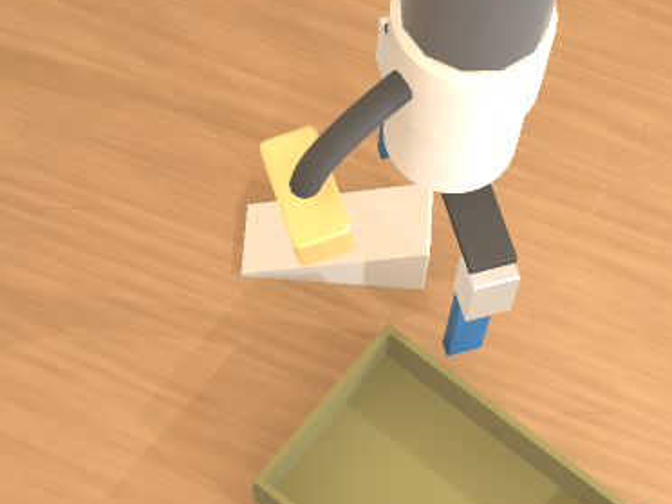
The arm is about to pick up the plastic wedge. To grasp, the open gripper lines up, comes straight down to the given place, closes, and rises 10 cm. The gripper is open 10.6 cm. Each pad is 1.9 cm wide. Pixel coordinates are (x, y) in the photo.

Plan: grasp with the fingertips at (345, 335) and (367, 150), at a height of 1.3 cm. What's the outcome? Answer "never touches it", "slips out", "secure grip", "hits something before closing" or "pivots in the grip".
secure grip
